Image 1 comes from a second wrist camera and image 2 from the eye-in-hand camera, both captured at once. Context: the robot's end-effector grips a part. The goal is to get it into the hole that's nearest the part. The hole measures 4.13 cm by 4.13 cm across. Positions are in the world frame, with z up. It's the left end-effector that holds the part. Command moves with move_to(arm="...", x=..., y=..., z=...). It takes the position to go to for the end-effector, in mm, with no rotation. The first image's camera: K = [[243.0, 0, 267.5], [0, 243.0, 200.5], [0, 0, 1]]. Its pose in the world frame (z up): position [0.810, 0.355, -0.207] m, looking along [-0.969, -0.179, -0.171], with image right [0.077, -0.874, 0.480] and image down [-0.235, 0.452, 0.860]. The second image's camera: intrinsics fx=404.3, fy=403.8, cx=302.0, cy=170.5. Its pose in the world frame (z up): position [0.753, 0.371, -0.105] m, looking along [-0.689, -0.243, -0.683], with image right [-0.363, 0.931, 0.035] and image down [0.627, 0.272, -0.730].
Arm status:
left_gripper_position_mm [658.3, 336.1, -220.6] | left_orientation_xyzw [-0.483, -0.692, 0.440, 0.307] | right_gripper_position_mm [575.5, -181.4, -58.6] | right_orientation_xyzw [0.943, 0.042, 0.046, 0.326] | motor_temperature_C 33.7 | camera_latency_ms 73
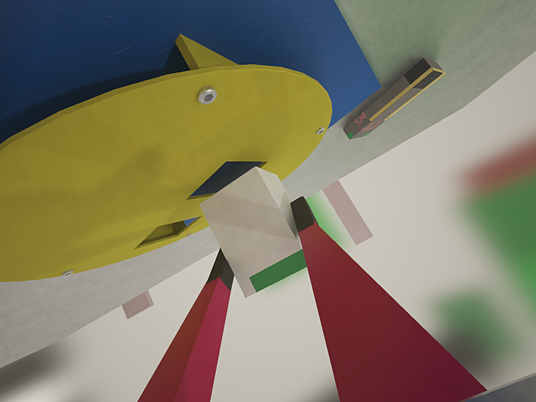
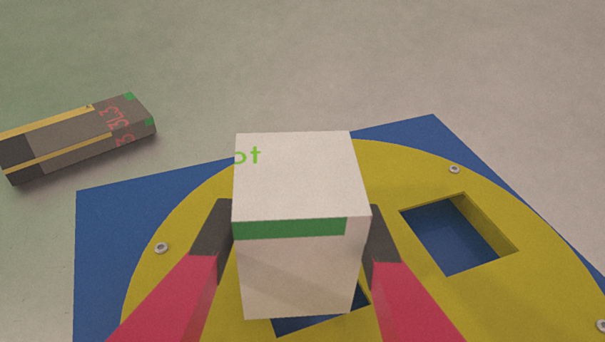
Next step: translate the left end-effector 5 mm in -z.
move_to(arm="left", x=658.3, y=336.1, z=-225.6)
